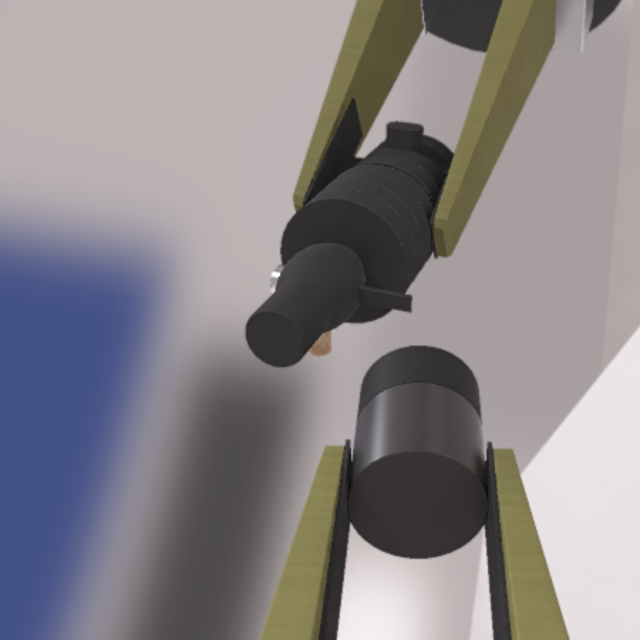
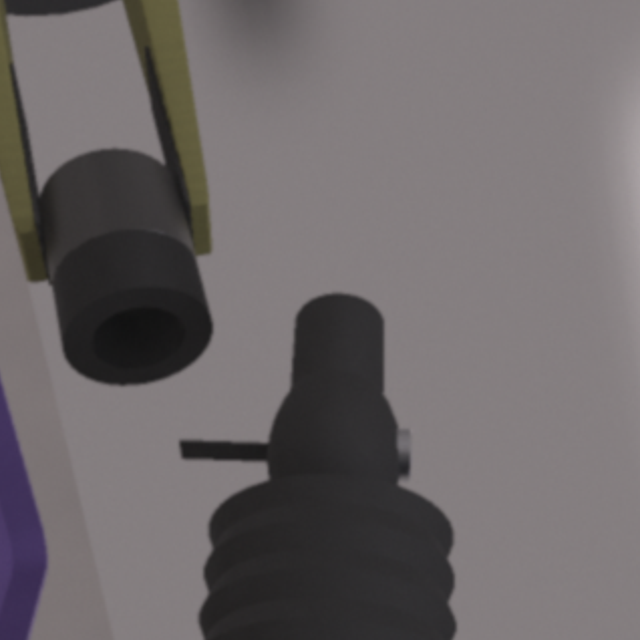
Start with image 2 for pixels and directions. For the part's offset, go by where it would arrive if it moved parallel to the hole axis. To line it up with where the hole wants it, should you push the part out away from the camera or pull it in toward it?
Push out
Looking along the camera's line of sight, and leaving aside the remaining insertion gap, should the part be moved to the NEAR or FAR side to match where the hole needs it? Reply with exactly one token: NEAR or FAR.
FAR
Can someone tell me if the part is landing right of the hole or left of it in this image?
It's landing right of it.
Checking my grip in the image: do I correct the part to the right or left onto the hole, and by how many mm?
Left, 24.3 mm
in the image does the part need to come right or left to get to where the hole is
left
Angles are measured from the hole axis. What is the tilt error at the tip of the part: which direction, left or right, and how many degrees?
Right, 16.5°
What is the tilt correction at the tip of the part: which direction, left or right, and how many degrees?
Left, 16.5°
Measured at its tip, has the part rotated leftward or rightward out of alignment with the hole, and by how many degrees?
Rightward, 16.5°
